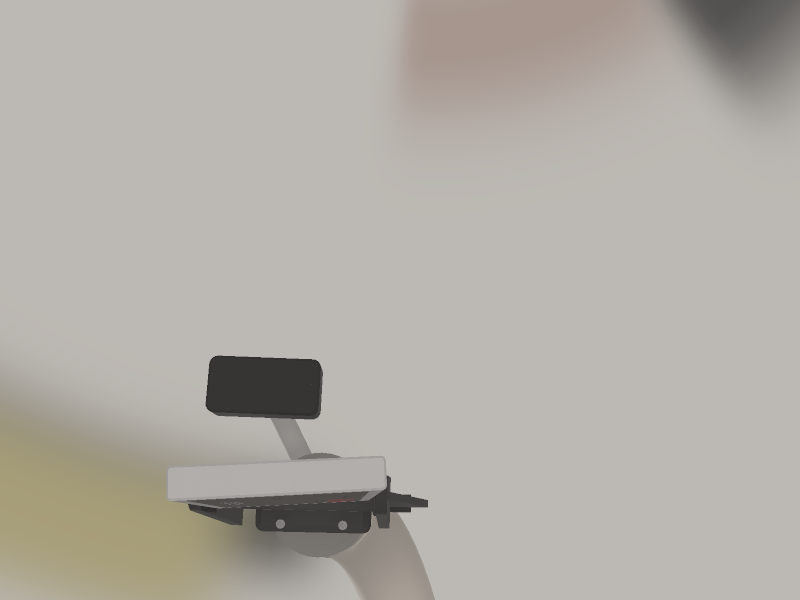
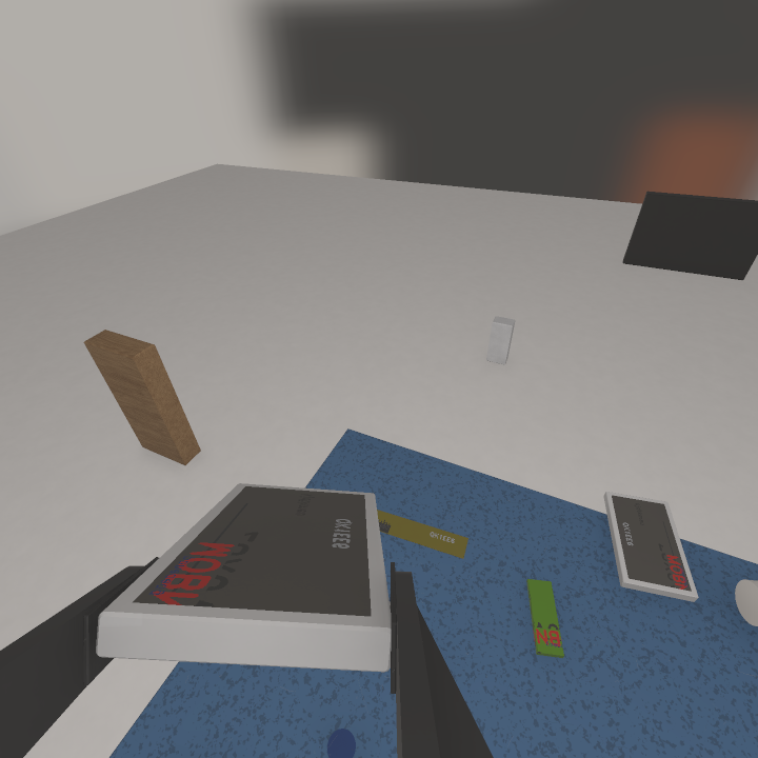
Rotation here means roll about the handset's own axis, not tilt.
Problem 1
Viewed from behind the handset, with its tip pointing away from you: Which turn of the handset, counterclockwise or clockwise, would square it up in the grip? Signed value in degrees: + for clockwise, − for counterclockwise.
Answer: -4.3
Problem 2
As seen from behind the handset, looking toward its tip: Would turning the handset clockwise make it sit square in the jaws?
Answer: no
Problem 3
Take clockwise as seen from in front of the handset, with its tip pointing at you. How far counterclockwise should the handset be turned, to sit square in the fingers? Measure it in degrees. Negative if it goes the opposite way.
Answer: -4.3
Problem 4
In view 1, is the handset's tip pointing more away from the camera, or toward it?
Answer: toward
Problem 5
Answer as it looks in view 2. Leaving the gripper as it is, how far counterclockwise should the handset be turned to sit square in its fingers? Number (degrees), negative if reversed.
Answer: 4.3
